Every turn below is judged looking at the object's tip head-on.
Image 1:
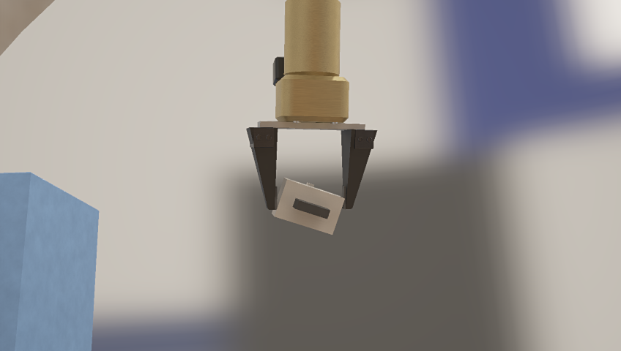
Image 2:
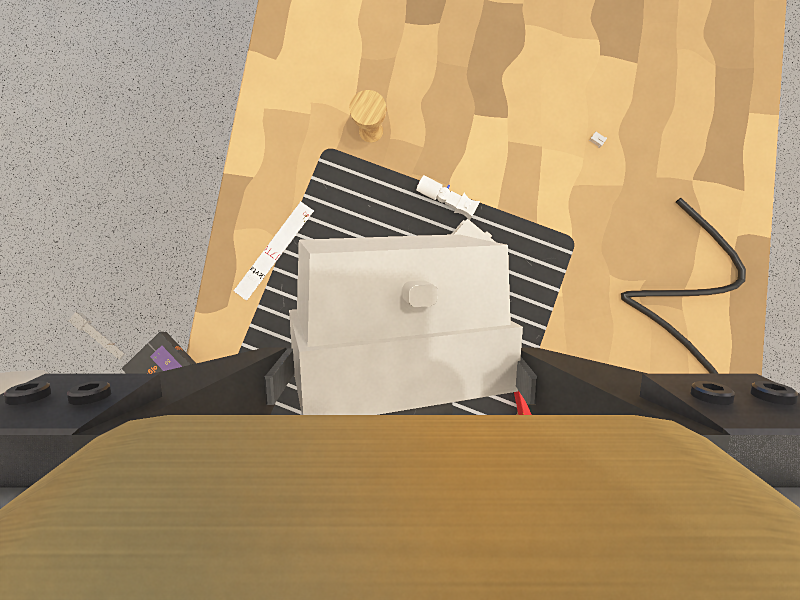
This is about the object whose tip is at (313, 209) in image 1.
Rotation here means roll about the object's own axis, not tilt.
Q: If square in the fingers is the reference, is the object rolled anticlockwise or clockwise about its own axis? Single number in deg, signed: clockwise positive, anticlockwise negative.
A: 18
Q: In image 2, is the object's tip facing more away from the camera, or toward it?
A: away
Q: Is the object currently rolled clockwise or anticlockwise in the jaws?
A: clockwise
